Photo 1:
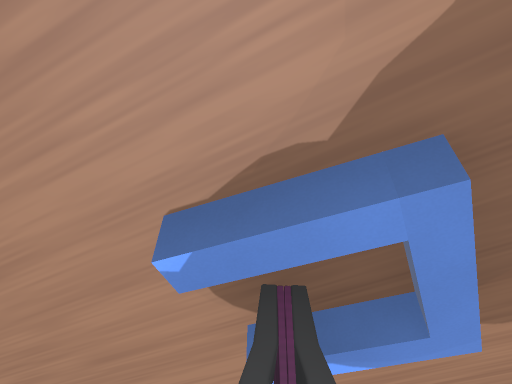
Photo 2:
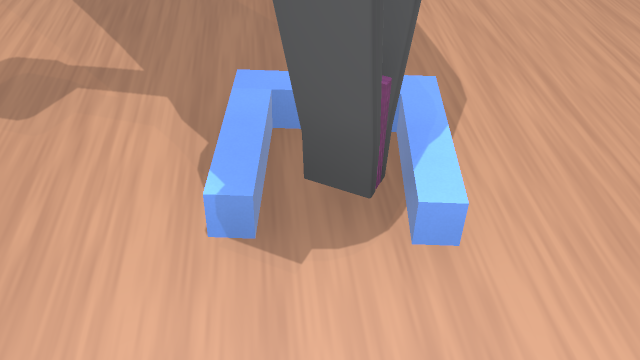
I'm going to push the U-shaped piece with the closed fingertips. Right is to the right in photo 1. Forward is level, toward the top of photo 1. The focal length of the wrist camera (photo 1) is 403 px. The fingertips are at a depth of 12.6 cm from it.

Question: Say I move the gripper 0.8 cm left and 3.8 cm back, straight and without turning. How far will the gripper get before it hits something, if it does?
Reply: About 0.9 cm
